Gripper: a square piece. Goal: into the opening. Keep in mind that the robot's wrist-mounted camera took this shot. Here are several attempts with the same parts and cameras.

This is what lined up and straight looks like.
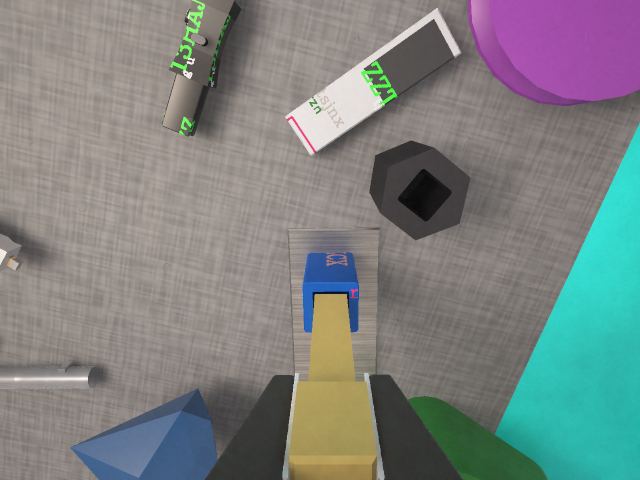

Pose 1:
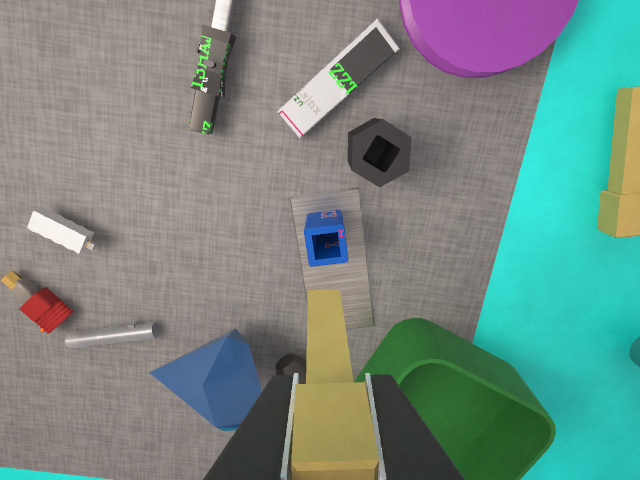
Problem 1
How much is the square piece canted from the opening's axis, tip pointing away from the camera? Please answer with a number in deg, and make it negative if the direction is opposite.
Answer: -2

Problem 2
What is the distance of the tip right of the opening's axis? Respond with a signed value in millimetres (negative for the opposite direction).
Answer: -1.0

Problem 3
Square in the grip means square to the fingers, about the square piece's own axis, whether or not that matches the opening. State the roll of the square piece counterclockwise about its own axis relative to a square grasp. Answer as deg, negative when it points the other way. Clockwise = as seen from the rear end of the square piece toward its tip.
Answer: 0

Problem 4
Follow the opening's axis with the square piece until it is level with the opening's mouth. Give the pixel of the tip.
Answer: (324, 250)

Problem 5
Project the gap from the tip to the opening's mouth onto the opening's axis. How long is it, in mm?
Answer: 60.7 mm

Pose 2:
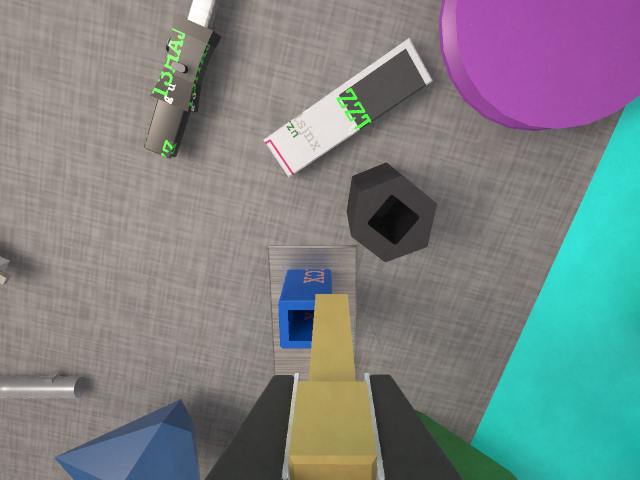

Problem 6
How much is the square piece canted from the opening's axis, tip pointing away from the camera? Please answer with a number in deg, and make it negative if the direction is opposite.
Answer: 0

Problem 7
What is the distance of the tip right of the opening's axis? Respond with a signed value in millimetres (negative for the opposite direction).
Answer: 9.5

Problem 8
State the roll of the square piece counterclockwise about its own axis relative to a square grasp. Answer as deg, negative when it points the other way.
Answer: 0

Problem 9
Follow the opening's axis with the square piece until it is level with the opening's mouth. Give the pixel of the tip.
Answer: (331, 304)

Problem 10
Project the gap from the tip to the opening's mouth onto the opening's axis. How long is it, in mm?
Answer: 3.3 mm

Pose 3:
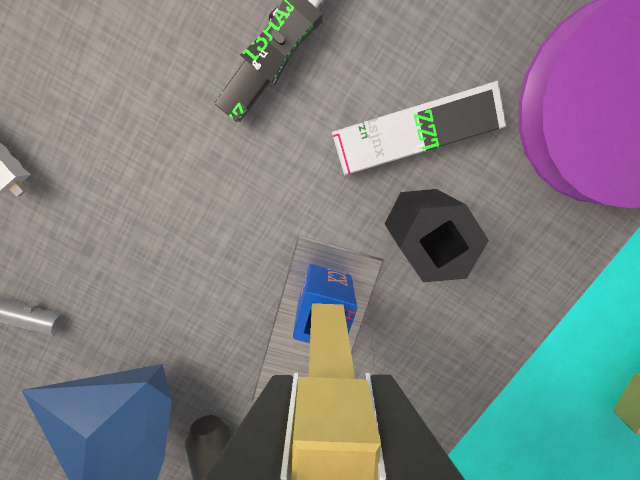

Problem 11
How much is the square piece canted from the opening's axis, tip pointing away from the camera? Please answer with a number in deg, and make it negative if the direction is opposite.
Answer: 3

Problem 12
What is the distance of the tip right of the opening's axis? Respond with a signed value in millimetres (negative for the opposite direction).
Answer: 0.8

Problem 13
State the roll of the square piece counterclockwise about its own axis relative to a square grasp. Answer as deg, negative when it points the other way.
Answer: -4

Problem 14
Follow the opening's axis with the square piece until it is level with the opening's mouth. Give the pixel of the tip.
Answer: (326, 315)

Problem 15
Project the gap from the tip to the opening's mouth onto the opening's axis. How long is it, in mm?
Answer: 3.2 mm
